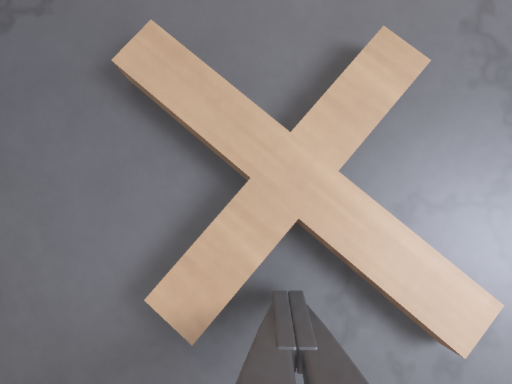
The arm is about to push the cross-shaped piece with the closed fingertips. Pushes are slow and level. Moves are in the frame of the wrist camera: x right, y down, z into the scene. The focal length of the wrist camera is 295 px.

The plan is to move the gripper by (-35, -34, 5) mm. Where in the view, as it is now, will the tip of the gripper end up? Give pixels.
(195, 207)

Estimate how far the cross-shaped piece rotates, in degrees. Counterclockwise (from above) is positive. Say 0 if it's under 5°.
-26

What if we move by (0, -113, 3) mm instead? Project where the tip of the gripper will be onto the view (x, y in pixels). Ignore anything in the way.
(286, 2)

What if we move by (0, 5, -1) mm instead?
(287, 314)
